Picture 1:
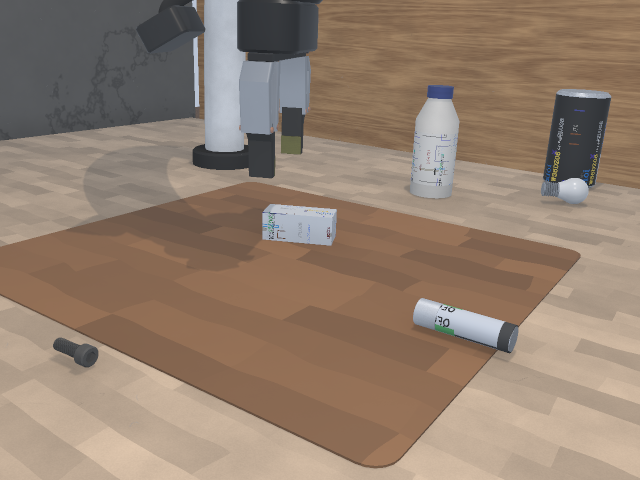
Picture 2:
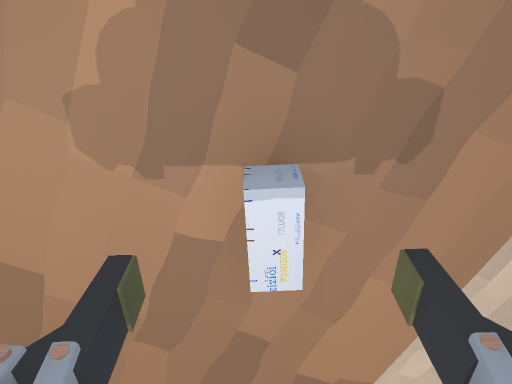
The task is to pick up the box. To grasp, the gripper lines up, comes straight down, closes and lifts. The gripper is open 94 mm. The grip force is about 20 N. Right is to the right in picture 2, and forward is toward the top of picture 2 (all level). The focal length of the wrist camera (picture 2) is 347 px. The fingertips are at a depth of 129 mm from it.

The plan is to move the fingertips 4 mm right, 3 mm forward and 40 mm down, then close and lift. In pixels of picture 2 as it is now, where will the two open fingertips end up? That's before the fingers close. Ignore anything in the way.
[171, 211] and [372, 206]

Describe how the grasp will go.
The fingers miss it, and close on air.
